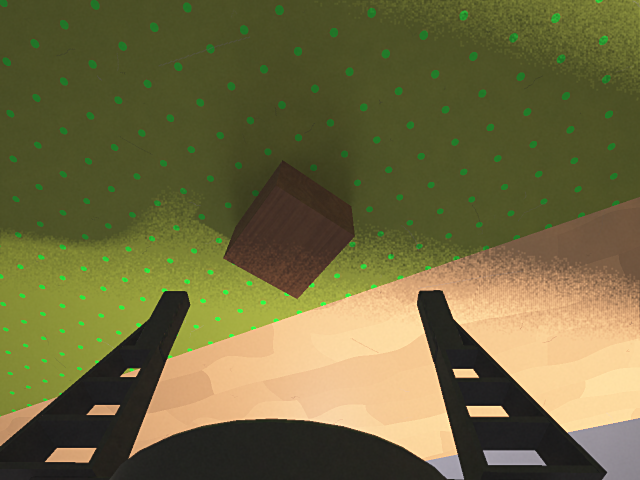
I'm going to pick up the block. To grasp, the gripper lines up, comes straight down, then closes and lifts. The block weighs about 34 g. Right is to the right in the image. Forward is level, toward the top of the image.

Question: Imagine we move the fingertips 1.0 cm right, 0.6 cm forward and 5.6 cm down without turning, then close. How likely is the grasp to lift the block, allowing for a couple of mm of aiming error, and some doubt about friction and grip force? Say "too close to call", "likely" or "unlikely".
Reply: too close to call

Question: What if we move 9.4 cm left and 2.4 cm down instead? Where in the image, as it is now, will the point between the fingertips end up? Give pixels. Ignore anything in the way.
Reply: (92, 259)

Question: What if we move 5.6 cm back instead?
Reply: (305, 390)
